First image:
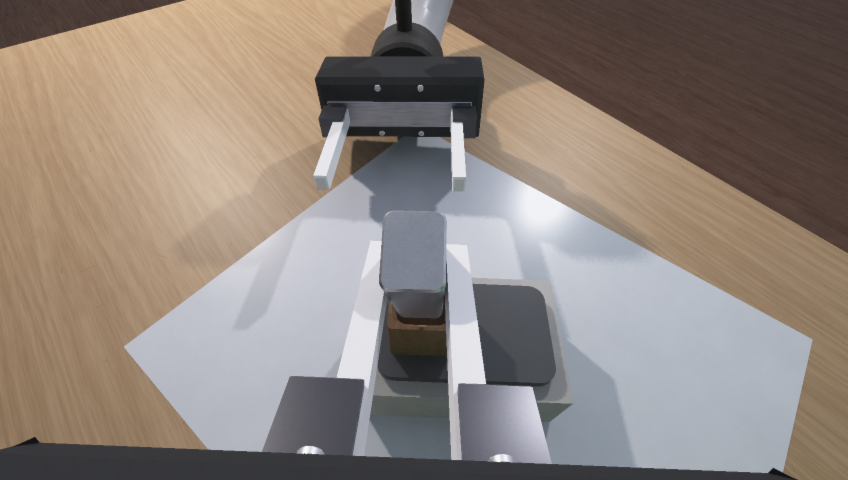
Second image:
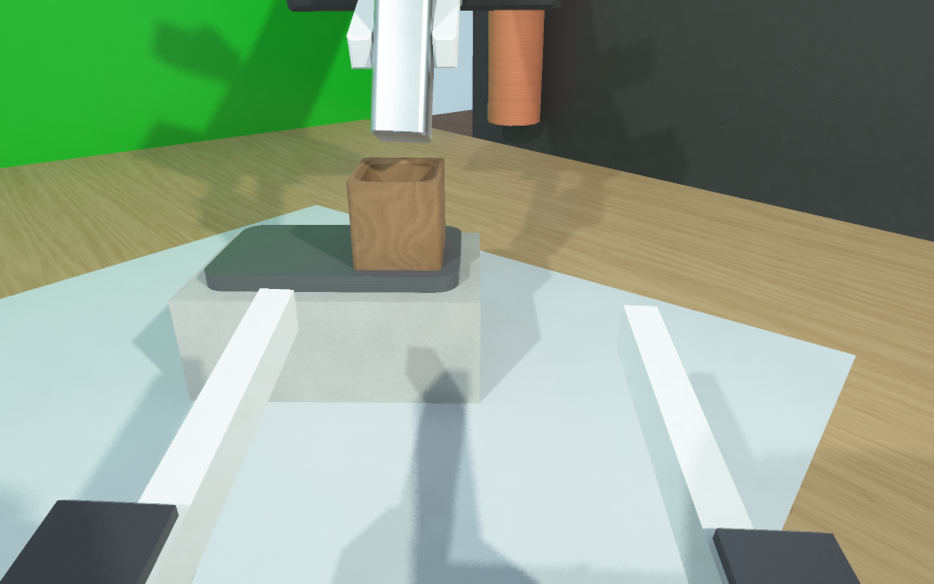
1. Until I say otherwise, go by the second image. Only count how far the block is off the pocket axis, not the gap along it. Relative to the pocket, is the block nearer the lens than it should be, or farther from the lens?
Farther
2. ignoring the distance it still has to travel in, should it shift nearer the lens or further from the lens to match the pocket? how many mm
nearer the lens, 4 mm
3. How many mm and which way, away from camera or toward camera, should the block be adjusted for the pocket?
4 mm toward the camera.
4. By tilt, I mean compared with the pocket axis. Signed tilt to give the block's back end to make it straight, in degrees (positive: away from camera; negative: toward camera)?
-18°
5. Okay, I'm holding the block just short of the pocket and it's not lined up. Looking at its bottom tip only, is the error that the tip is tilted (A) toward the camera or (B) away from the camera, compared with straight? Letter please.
A
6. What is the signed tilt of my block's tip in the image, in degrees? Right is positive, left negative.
-5°
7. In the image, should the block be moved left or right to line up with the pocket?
Left
